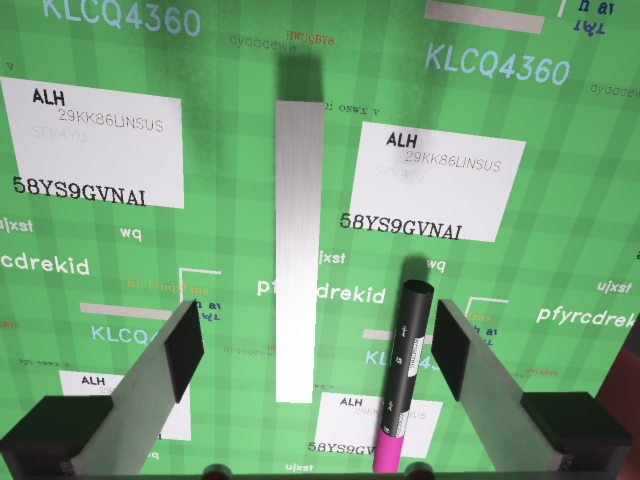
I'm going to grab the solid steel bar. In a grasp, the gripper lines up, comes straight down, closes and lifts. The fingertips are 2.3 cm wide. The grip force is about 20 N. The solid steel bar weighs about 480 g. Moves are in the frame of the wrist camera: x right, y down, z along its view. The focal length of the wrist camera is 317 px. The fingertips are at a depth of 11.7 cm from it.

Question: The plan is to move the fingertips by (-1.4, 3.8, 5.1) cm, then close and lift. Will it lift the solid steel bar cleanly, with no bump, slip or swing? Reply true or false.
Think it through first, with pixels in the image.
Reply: Open fingertips: (210, 371) and (372, 370)
Their height above the table: 2.3 cm
Way in: clear.
Between the pads: nothing. They close 0.3 cm short of it.
Answer: false

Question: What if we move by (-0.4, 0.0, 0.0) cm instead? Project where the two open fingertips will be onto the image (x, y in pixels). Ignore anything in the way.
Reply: (191, 327) and (424, 326)

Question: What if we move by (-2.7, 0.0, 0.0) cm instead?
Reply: (127, 327) and (361, 326)
